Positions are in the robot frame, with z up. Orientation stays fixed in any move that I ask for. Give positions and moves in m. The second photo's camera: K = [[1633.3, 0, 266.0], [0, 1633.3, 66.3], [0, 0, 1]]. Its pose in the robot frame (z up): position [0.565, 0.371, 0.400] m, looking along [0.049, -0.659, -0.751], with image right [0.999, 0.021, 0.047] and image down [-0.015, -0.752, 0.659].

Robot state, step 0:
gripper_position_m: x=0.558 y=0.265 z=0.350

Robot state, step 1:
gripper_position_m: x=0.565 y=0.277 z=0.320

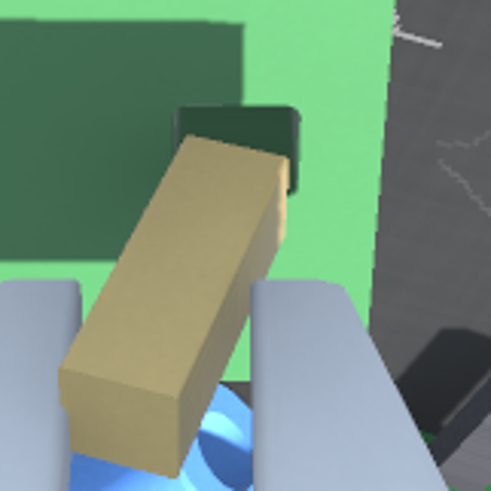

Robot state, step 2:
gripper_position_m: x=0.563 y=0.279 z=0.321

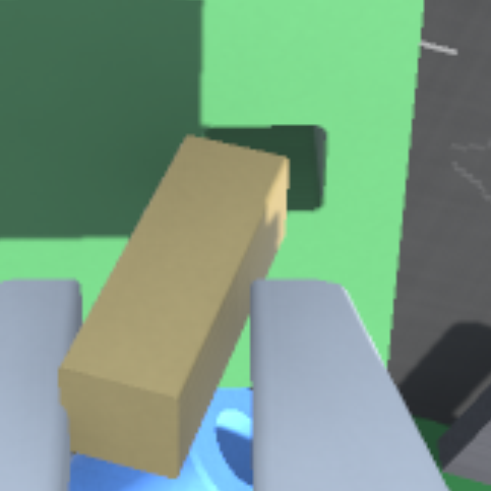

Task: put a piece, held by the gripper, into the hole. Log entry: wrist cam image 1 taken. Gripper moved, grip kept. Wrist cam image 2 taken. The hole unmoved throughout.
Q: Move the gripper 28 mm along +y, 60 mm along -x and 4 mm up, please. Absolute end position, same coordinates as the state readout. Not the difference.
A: x=0.503 y=0.307 z=0.325
